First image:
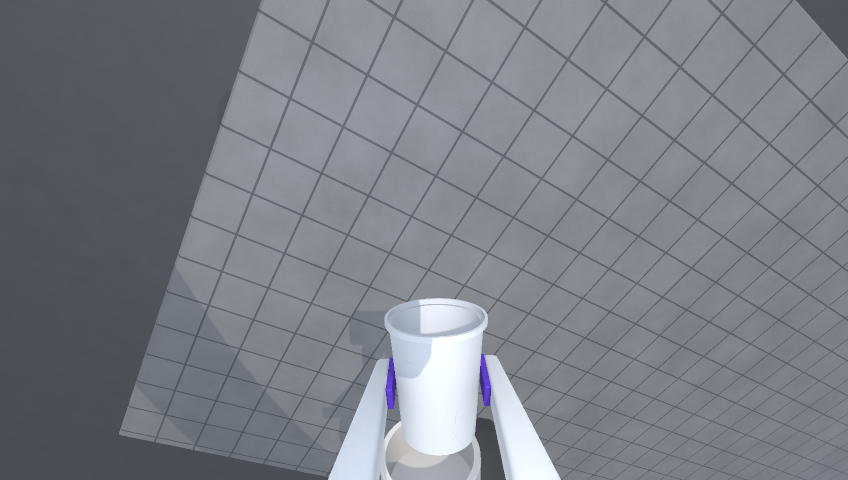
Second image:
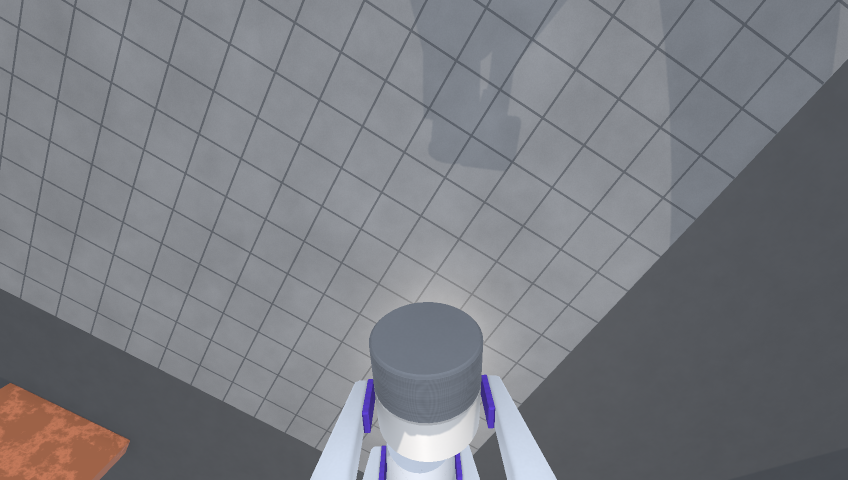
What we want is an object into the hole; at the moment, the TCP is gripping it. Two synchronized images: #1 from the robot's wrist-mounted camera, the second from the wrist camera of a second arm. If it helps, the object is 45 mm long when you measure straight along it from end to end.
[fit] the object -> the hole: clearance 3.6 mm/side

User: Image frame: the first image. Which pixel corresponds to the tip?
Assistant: (438, 427)

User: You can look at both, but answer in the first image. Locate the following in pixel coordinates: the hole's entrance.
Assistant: (429, 452)

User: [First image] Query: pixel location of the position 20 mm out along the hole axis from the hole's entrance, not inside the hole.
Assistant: (427, 414)

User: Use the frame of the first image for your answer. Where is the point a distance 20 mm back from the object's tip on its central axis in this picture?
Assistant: (437, 379)

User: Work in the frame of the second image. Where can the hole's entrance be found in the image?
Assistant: (428, 413)

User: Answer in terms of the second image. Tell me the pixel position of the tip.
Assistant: (419, 436)

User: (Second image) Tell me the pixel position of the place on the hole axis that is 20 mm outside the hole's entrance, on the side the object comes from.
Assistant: (429, 446)

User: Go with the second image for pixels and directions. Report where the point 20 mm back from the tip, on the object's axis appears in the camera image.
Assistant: (420, 456)

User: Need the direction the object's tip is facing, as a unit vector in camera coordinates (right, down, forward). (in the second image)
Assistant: [-0.01, -0.78, -0.62]

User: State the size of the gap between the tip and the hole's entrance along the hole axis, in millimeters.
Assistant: 13.1 mm

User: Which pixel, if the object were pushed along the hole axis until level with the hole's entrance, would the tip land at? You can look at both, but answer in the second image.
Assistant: (418, 413)

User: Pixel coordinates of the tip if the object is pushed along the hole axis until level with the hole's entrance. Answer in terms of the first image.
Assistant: (439, 452)

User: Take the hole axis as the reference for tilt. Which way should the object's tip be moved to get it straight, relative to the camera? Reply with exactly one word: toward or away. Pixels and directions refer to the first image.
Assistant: away

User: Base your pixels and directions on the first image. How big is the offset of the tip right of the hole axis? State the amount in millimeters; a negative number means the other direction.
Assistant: 4.0
